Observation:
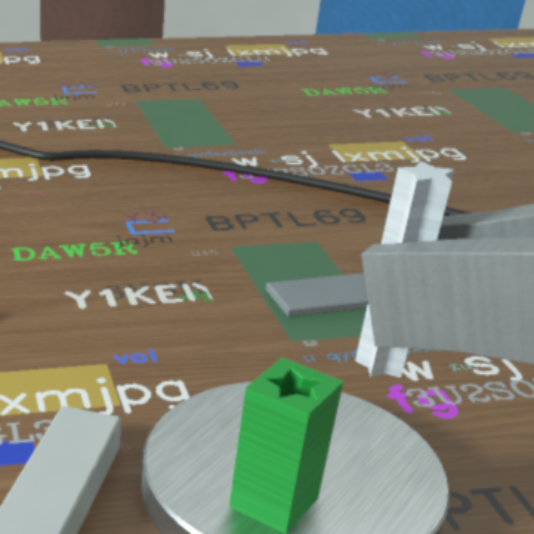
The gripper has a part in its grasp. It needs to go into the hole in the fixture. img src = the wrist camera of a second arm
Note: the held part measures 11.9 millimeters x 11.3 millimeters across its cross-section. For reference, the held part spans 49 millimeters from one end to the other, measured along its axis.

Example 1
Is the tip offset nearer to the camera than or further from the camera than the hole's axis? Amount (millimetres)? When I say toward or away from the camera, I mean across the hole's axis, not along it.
Nearer, 7.3 mm
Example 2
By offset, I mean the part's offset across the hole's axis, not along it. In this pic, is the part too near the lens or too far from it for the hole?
Too near
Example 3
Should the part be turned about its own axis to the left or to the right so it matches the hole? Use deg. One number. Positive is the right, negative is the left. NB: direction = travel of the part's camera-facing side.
0
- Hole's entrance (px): [295, 384]
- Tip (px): [381, 365]
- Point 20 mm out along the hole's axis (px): [306, 318]
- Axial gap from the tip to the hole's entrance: 14.4 mm
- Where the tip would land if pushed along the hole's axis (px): [369, 413]
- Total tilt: 0°
